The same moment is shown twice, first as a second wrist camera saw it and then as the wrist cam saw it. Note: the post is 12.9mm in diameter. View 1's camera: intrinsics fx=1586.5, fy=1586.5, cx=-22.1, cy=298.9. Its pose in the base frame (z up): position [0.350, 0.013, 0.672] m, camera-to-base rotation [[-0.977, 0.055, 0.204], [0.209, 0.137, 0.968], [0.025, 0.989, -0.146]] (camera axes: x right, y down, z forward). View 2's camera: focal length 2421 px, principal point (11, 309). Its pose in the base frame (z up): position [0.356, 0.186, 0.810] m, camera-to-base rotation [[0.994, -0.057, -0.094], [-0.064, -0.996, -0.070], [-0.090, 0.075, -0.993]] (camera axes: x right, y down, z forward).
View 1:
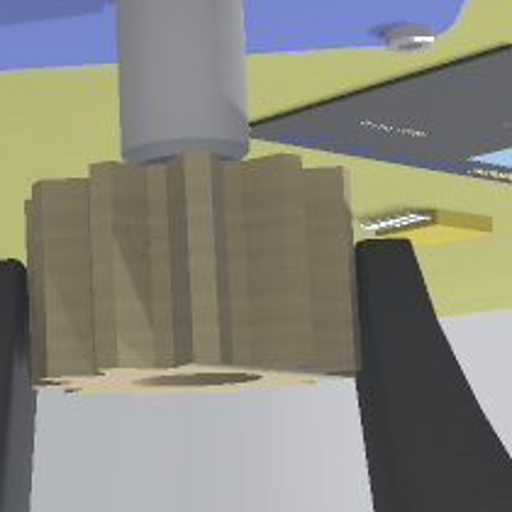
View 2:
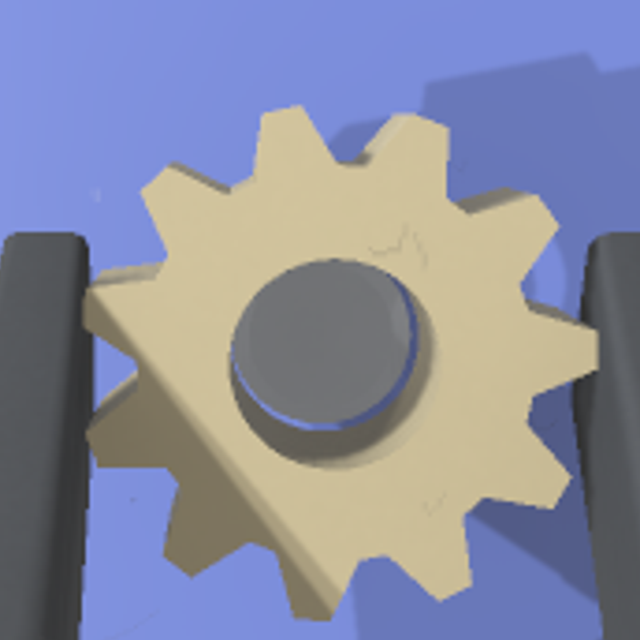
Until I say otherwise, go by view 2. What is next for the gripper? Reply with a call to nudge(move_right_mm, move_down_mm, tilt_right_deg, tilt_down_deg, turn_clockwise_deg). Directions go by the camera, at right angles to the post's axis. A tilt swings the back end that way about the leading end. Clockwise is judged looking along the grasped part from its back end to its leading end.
nudge(-0.1, 0.1, 0, 0, 0)
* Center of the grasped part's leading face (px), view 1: (185, 190)
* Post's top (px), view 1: (186, 165)
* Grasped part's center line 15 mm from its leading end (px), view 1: (193, 338)
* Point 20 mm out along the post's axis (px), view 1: (195, 363)
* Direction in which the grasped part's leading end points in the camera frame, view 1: [-0.03, -0.99, 0.15]
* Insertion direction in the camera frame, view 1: [-0.03, -0.99, 0.15]
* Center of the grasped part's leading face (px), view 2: (324, 337)
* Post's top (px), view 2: (320, 335)
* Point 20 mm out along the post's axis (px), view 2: (332, 362)
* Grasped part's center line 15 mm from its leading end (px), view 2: (332, 358)
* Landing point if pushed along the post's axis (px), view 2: (322, 334)
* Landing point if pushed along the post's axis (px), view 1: (184, 166)
